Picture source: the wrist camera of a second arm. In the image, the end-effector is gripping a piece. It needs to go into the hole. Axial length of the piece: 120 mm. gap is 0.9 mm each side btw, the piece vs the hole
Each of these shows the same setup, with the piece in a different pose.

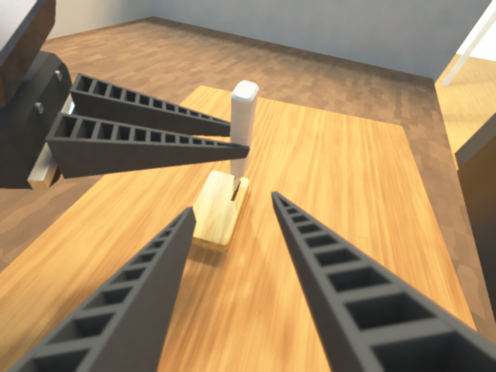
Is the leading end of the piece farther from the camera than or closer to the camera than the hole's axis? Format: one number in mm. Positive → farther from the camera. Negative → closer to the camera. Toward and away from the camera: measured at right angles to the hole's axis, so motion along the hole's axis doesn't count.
+4.2
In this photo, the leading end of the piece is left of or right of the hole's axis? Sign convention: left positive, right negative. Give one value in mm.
-1.6
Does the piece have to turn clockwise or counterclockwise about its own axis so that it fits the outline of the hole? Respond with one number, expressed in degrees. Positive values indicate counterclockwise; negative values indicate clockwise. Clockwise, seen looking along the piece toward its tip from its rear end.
+4.7
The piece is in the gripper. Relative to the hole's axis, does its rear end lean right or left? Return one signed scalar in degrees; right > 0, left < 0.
+2.2
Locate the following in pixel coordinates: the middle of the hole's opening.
[236, 190]

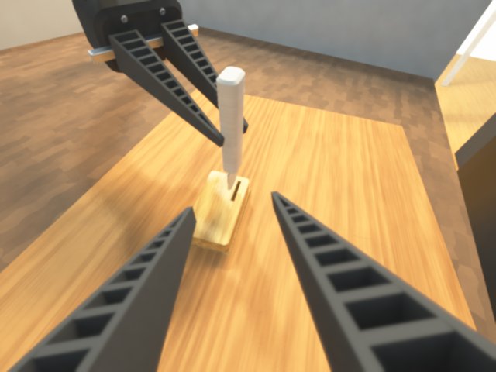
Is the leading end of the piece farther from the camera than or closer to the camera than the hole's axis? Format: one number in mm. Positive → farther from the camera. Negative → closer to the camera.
+0.2
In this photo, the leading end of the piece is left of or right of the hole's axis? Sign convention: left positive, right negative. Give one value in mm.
+3.4
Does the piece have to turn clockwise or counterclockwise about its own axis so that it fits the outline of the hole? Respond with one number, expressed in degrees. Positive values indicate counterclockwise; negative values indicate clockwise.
+2.9
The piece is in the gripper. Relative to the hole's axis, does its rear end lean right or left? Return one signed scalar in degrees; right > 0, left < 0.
+0.1
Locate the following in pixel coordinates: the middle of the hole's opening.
[236, 190]
